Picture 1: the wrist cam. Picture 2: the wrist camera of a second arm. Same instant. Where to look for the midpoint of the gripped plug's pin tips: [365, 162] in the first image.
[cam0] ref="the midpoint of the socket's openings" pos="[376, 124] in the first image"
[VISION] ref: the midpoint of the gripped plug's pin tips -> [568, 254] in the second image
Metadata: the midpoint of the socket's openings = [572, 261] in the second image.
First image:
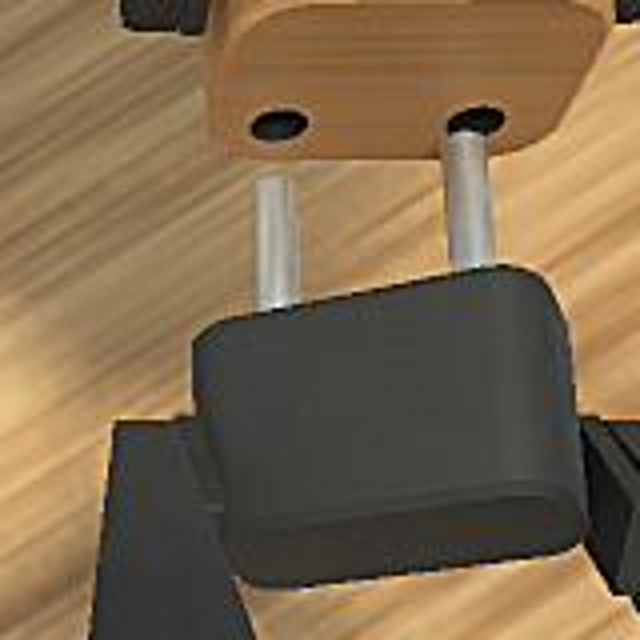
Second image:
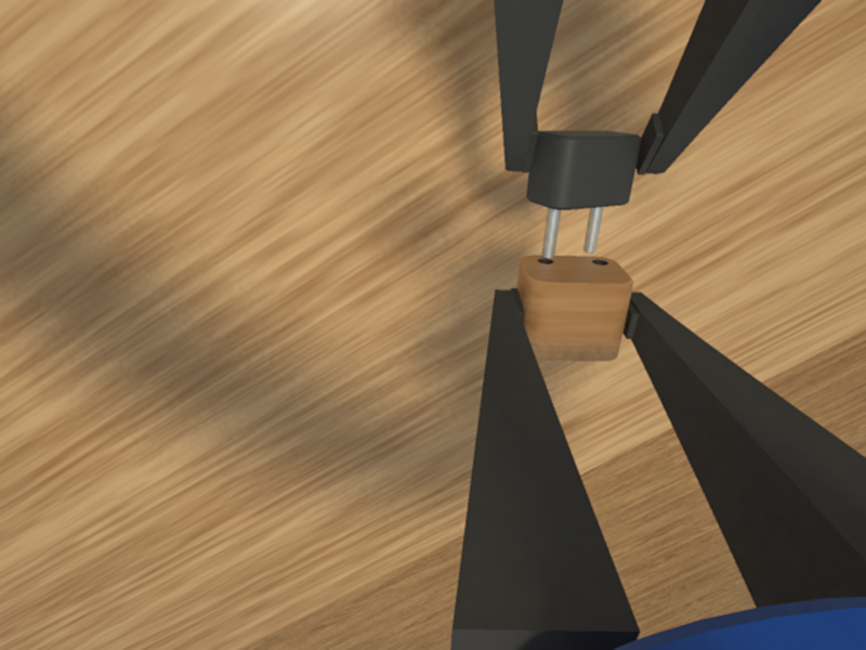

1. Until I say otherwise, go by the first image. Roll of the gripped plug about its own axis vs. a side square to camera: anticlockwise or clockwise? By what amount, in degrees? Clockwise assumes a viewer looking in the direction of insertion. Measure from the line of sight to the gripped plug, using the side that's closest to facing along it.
13 degrees anticlockwise
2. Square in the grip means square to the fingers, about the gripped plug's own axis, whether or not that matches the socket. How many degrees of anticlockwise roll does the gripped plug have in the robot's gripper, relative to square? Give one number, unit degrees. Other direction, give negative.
+29
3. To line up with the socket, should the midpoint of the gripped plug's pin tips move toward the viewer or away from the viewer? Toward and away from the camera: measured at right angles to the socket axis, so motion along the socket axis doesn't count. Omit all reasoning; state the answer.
Toward
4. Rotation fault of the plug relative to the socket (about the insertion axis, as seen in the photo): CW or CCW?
CCW
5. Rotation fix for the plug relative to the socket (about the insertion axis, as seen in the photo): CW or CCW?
CW
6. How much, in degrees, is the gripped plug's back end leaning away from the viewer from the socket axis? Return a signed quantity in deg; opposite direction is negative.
+1
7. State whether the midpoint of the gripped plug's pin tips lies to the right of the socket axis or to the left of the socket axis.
Left
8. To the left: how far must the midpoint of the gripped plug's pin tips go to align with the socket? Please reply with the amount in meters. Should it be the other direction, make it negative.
-0.001
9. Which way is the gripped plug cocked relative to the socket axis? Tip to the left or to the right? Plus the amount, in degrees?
1 degree right
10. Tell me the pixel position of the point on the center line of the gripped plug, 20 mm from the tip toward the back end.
[377, 342]
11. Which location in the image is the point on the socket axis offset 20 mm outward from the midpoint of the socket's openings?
[395, 305]
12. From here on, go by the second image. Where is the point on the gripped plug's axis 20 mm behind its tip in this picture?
[577, 198]
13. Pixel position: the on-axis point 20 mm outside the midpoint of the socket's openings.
[581, 204]
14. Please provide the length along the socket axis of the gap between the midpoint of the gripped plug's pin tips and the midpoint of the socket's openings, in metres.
0.001
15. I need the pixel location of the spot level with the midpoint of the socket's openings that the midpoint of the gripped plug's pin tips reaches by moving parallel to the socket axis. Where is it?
[568, 256]
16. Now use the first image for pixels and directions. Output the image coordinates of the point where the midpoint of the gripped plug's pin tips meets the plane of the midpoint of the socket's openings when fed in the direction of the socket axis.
[365, 157]
